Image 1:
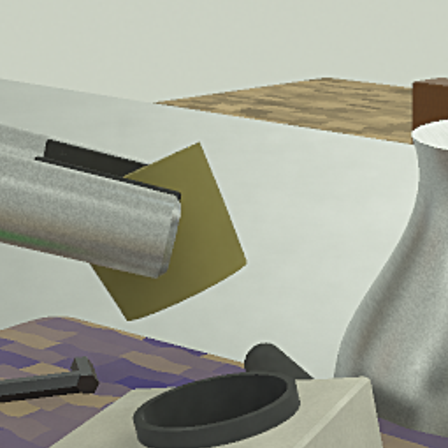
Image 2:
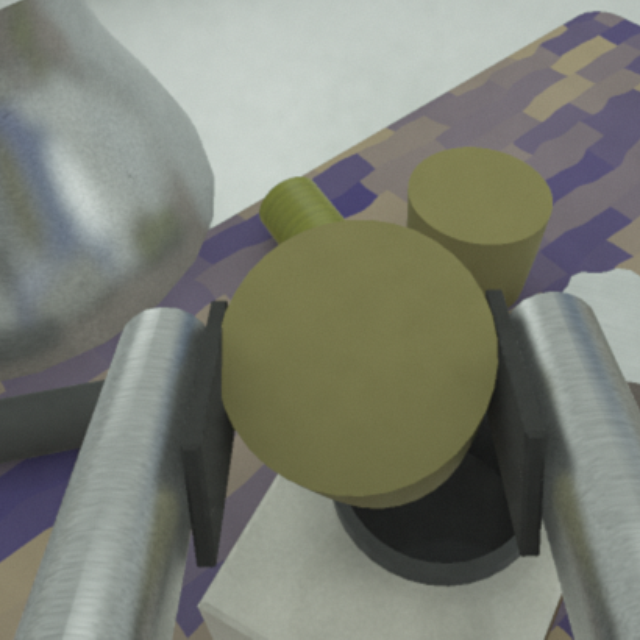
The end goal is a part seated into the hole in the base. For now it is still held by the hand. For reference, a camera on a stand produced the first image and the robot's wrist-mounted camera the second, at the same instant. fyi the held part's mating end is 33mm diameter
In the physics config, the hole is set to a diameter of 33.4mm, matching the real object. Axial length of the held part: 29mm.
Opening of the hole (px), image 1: (215,399)
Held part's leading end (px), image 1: (187,290)
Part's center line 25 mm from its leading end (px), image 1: (135,189)
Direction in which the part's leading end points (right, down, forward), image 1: [0.40, 0.87, 0.27]
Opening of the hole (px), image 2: (439,462)
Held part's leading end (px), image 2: (375,402)
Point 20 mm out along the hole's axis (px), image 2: (444,406)
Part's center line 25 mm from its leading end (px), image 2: (357,356)
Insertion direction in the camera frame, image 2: [0.05, 0.65, 0.76]
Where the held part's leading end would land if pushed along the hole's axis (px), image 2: (376,468)
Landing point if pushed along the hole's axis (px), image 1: (209,387)
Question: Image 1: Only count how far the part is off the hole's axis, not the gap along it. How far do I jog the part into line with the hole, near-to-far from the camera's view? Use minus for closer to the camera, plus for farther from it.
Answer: -11 mm
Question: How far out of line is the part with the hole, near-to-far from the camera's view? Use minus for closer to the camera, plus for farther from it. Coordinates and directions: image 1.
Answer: +11 mm
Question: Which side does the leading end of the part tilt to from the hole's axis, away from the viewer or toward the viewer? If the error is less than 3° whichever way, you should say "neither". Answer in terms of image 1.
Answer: Toward
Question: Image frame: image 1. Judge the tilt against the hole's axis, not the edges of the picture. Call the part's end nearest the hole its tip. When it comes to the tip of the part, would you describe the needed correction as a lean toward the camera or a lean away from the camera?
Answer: Away
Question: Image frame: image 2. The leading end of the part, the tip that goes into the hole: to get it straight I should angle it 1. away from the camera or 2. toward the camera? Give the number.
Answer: 2
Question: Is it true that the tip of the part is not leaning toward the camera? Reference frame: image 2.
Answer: Yes
